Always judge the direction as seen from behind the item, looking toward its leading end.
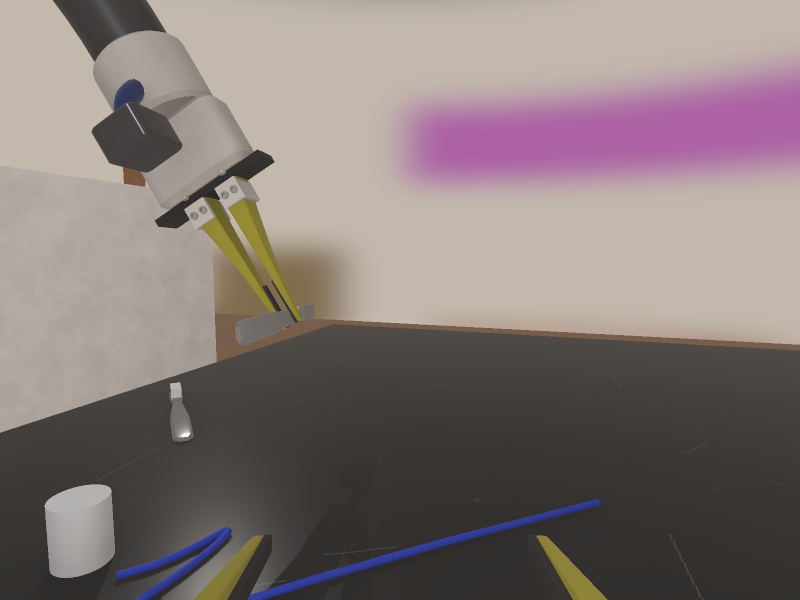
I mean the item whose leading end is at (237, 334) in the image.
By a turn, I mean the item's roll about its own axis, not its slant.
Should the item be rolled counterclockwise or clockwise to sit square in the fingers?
clockwise
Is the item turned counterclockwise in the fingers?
yes
